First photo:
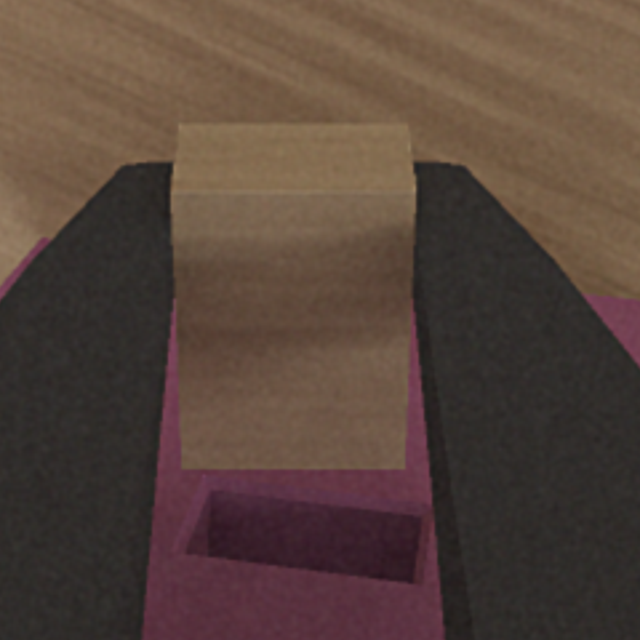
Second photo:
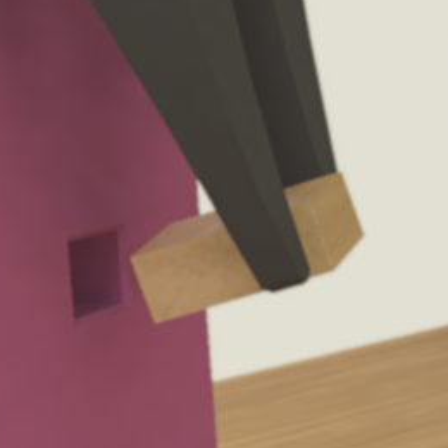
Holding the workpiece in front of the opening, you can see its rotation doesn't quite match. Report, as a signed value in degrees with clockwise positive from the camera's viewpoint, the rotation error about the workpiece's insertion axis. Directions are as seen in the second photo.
-9.6 degrees

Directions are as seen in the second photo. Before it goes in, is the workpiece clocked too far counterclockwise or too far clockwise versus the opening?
counterclockwise

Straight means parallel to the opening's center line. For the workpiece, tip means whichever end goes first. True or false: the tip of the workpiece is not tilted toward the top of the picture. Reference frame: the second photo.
True

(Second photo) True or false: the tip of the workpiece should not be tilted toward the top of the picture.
False

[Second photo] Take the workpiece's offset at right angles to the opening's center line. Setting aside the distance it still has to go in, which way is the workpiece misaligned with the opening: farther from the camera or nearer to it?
Farther

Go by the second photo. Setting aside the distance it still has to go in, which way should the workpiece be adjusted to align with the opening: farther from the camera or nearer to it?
Nearer
